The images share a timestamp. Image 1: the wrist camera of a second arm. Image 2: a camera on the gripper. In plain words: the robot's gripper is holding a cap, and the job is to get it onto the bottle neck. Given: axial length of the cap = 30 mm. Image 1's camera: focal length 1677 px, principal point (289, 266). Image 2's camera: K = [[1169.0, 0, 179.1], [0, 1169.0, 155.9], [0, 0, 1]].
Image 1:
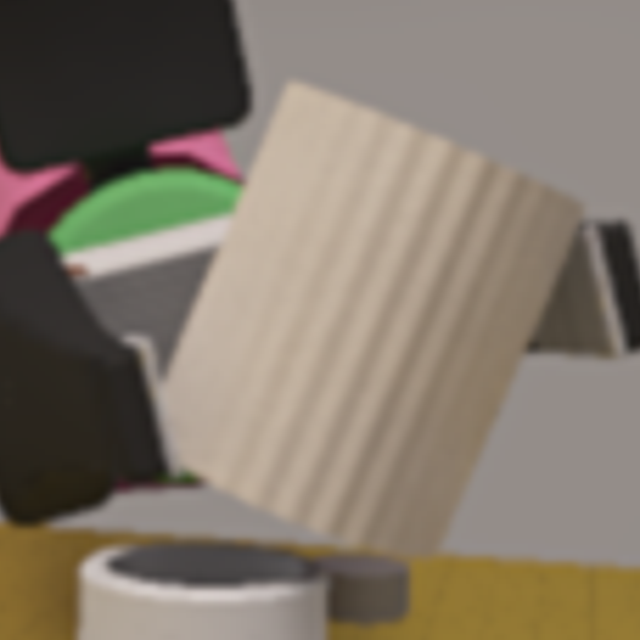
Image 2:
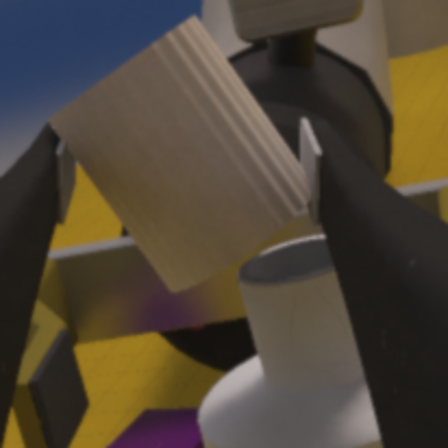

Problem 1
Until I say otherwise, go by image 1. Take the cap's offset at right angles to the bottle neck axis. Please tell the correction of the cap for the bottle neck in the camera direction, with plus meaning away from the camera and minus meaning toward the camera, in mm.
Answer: -3.9 mm
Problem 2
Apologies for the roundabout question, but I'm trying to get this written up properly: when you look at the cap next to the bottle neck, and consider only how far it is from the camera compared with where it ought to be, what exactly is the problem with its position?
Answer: It's too far from the camera
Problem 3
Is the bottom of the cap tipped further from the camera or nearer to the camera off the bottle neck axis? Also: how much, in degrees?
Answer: further, 2°
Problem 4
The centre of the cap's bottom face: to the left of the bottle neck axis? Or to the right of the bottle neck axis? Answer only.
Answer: right
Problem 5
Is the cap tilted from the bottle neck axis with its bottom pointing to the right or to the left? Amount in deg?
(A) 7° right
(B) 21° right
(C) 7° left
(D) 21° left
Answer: D
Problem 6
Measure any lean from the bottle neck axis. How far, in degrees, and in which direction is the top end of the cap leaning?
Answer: 21° to the right
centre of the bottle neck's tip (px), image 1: (205, 565)
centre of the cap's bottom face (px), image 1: (292, 486)
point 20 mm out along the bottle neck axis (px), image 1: (213, 315)
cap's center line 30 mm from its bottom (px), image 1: (435, 148)
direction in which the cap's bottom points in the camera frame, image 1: [-0.39, 0.92, 0.07]
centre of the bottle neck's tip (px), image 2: (299, 257)
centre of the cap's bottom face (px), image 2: (242, 238)
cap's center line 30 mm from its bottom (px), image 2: (122, 70)
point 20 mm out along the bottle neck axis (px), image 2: (266, 129)
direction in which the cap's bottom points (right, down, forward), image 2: [0.58, 0.81, 0.07]
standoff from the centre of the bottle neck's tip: 5.9 mm
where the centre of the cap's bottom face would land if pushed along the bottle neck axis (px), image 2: (253, 275)
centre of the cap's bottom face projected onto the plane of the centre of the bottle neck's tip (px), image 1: (289, 557)
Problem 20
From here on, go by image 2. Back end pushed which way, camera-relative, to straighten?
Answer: Toward the camera.
